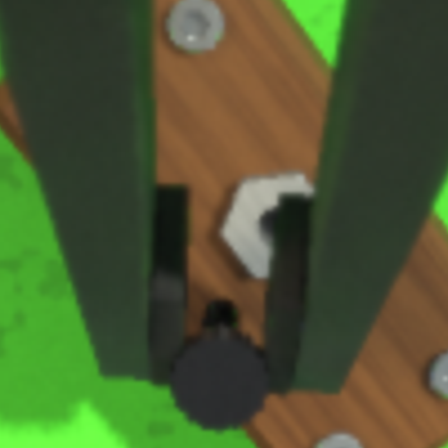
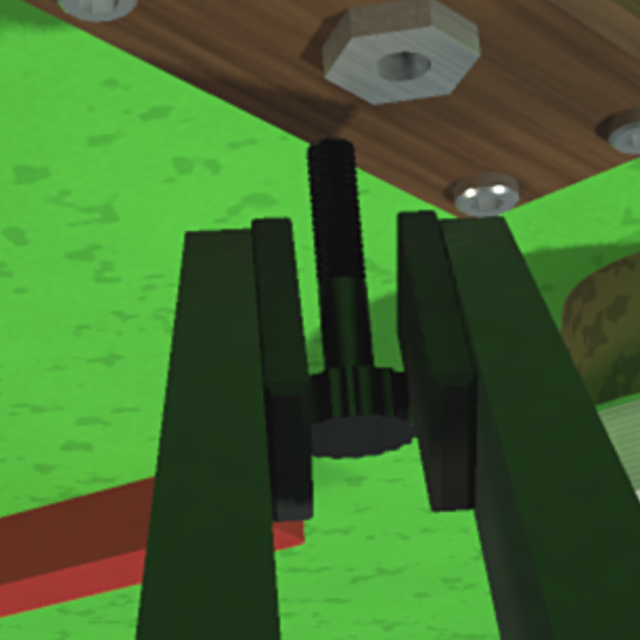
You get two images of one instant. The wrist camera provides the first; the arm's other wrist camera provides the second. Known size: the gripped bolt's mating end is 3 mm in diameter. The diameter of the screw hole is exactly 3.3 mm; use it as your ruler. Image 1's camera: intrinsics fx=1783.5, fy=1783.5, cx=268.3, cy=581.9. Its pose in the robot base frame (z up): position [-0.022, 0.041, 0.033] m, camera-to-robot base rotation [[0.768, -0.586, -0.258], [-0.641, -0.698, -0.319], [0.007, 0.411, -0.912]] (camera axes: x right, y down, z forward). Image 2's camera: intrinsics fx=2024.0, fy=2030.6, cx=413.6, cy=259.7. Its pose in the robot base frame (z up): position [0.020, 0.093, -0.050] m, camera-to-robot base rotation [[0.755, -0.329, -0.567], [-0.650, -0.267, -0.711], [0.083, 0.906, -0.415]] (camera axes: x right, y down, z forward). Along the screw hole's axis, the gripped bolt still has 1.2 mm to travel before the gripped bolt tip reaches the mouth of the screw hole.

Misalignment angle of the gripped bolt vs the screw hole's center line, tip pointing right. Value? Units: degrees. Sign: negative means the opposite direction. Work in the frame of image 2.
-1
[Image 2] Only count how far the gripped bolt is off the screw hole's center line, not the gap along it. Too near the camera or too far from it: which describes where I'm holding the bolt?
Too far from it.
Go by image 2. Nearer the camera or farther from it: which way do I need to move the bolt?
Nearer the camera.
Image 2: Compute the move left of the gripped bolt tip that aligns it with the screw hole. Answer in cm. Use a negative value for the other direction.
-0.5
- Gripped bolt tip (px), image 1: [221, 314]
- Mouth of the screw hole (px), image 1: [277, 227]
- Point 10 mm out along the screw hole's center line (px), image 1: [278, 258]
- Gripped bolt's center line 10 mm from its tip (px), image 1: [220, 351]
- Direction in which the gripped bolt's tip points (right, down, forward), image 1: [-0.02, -0.41, 0.91]
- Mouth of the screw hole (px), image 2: [402, 66]
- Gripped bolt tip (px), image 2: [330, 148]
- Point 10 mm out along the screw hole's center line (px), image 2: [416, 226]
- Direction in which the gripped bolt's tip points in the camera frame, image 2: [-0.09, -0.91, 0.41]
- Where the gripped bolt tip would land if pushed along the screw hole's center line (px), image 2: [328, 130]
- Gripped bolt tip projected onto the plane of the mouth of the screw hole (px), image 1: [221, 310]
